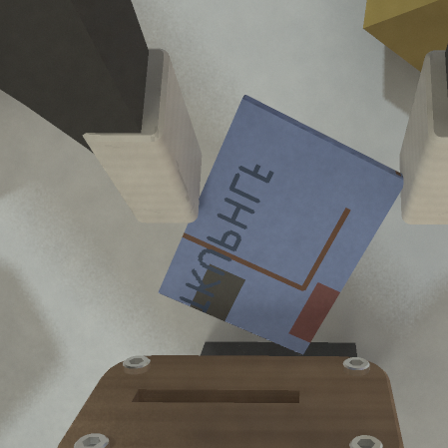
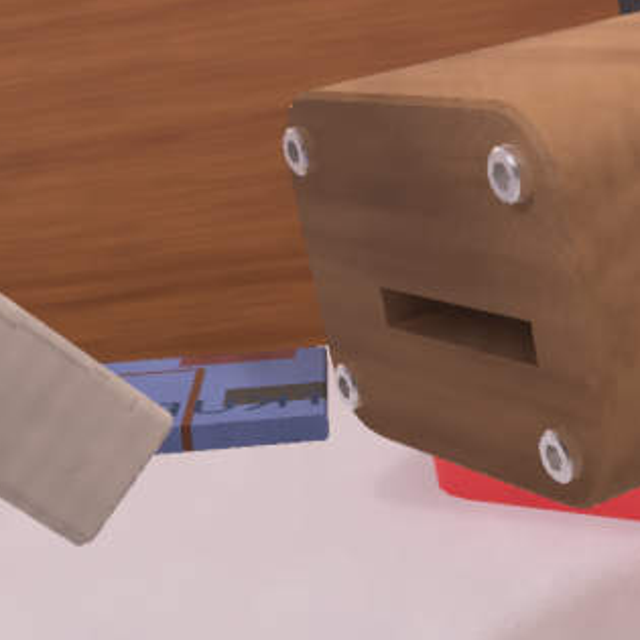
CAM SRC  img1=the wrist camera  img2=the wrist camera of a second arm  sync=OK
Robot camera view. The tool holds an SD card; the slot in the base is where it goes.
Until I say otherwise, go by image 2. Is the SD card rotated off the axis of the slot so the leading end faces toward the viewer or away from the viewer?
toward
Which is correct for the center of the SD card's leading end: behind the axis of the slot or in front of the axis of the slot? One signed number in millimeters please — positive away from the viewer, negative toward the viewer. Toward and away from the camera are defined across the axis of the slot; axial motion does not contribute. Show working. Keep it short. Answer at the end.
Image 2: leading end at (327, 389), slot at (454, 324)
Image 1: leading end at (232, 321), slot at (217, 396)
Let g be the gap along the axis, d the offset away from image 2's camera, and s the offset downward in image 2
s ≈ 1.8 mm
In image 2 it looks 11.8 mm out along the axis: 0.89 g + 0.45 d = 11.8
In image 1 it looks 3.0 mm across the axis (right is positive): 0.99 d - 0.11 s = 3.0
Solving: g = 11.6 mm, d = 3.2 mm
So: 3.2
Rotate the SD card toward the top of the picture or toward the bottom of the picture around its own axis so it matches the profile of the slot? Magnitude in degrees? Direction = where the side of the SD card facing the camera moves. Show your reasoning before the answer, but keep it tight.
Across its leading end, its midline runs from (326, 377) to (328, 401)
Matched to the slot, that would run from (326, 377) to (328, 401)
So it's rolled about 0°
So: 0°
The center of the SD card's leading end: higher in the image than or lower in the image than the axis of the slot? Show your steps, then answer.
Leading end at (327, 389), slot at (454, 324)
Gap along the axis ≈ 11.6 mm
Pushed straight in, it lands at (445, 349)
Its miss has a component of 21.3 px toward the bottom of the picture
Scale that way ≈ 11.54 px/mm
Offset = 21.3 / 11.54 = 1.8 mm
So: lower
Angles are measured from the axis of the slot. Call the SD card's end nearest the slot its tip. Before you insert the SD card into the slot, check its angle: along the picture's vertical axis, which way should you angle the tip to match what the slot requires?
Up
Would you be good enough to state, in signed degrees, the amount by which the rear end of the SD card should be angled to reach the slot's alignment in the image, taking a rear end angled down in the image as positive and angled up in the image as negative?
+14°
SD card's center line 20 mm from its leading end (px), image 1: (288, 213)
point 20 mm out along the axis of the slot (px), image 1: (210, 276)
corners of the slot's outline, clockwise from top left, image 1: (138, 389), (299, 390), (299, 403), (131, 402)
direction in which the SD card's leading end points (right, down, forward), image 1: [-0.45, 0.77, 0.45]
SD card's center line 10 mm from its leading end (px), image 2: (205, 399)
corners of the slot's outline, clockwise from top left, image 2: (379, 286), (530, 321), (539, 367), (388, 326)
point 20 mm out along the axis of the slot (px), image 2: (241, 395)
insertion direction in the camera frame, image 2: [0.79, -0.29, 0.54]
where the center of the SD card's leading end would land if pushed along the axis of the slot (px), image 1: (235, 387)
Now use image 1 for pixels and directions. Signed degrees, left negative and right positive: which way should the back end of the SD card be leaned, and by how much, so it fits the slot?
-25°
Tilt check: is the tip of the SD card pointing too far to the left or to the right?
left
